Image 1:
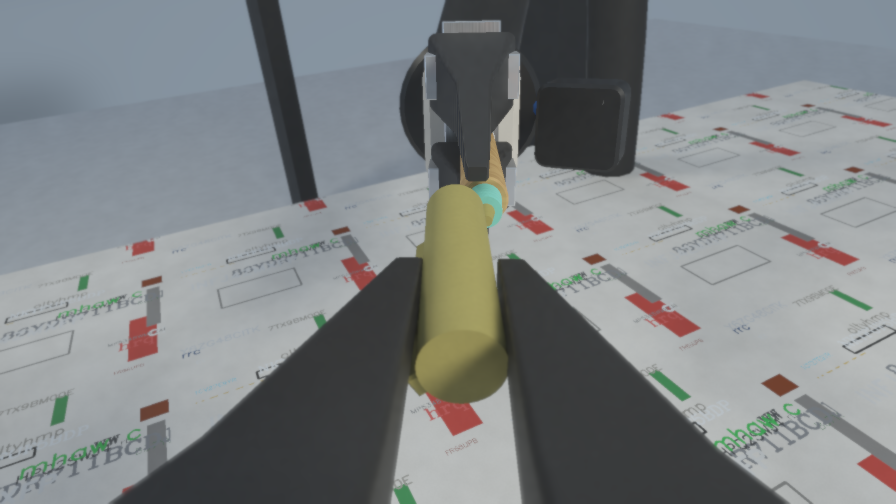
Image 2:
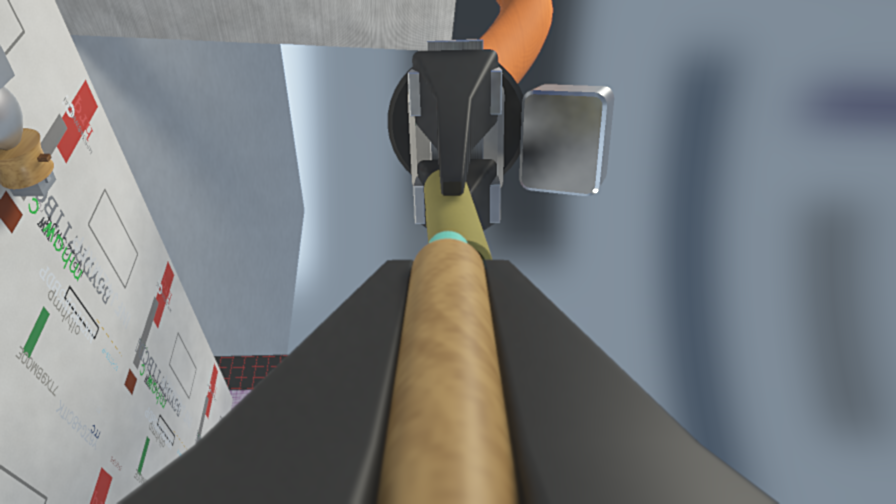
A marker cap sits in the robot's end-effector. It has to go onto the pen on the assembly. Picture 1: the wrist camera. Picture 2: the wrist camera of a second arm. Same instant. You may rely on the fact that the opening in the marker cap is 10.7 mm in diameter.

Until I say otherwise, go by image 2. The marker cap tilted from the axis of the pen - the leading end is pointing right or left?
right
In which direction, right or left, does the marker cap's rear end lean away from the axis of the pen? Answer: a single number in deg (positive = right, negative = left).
-4
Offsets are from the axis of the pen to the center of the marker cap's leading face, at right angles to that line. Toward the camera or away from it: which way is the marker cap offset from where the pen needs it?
Away
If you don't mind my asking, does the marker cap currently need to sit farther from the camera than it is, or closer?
closer
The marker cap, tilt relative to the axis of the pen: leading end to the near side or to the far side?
far side
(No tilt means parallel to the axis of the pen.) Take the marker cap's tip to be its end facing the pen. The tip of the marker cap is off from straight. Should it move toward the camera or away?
toward
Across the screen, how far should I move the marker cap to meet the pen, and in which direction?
3 mm to the left
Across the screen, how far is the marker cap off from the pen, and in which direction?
3 mm to the right
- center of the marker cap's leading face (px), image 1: x=455, y=210
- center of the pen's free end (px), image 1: x=486, y=221
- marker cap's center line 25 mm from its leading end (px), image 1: x=457, y=261
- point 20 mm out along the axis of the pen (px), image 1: x=490, y=254
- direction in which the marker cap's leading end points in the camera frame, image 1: [-0.01, -0.46, 0.89]
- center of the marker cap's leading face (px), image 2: x=463, y=269
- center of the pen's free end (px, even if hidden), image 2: x=448, y=239
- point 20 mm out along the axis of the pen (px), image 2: x=448, y=210
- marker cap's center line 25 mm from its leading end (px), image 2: x=453, y=227
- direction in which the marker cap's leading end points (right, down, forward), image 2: [0.07, 0.41, -0.91]
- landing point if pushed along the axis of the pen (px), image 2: x=463, y=272
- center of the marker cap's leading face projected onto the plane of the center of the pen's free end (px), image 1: x=455, y=208
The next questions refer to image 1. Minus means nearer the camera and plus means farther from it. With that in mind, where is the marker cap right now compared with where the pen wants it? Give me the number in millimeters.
-4 mm
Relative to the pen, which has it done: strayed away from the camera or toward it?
toward
